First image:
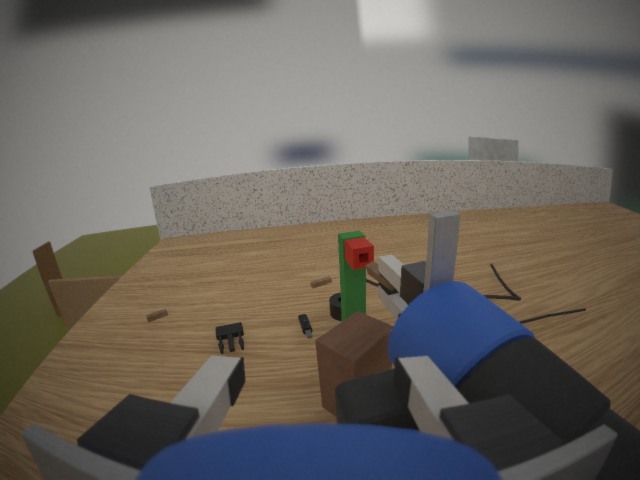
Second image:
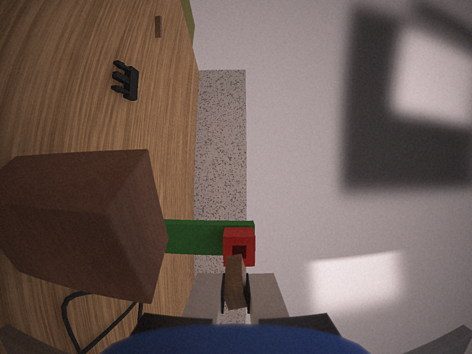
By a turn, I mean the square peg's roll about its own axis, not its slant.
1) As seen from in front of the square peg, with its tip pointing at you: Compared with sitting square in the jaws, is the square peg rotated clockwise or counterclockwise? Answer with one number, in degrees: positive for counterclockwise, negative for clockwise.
-14

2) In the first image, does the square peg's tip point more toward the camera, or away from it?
Away
